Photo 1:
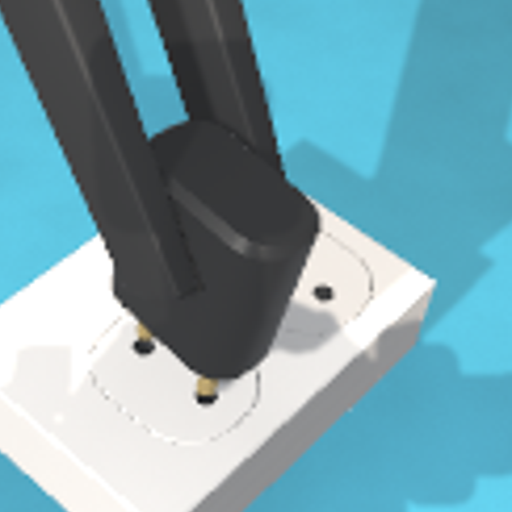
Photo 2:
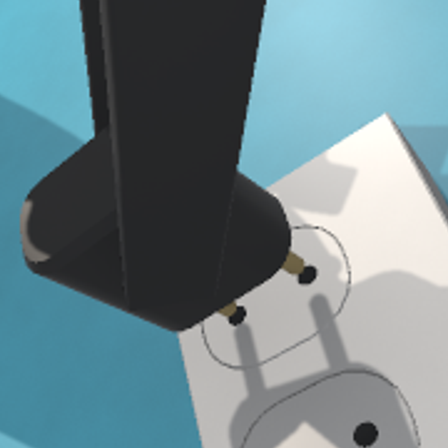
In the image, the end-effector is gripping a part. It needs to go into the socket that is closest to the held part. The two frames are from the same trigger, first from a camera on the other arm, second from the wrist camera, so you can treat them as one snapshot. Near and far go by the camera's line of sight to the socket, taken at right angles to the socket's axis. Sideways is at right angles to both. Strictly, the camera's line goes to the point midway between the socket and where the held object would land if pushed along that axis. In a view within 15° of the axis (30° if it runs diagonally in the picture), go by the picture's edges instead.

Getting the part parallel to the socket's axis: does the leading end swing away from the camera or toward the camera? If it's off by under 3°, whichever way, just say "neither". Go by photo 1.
neither
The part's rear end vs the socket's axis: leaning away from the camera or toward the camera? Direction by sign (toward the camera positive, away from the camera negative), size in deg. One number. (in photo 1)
-1
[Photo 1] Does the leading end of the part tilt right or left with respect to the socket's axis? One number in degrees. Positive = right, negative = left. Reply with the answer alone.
-9
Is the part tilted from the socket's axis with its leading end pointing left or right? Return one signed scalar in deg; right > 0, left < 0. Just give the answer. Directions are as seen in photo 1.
-9
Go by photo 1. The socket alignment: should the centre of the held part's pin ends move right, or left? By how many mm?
0 mm
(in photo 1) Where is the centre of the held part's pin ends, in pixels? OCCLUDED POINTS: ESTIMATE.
(175, 360)
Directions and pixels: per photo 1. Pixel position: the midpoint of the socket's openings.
(174, 370)
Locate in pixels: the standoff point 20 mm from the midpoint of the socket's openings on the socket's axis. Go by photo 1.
(178, 316)
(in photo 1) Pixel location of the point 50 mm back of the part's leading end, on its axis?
(224, 206)
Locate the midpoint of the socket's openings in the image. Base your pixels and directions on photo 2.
(271, 295)
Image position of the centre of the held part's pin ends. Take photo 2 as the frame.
(263, 288)
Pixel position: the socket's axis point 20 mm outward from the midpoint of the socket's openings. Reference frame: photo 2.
(224, 254)
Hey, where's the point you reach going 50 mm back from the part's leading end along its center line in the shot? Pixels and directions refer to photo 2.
(109, 203)
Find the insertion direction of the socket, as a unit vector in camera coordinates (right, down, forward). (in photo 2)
[0.58, 0.46, 0.68]
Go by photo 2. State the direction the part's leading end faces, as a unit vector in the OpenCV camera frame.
[0.63, 0.32, 0.71]
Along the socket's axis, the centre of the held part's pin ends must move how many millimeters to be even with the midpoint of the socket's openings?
4 mm
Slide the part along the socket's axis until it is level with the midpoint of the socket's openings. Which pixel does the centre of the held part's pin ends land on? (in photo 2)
(271, 295)
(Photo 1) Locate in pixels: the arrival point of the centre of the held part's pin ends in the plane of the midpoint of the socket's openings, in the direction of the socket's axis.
(174, 370)
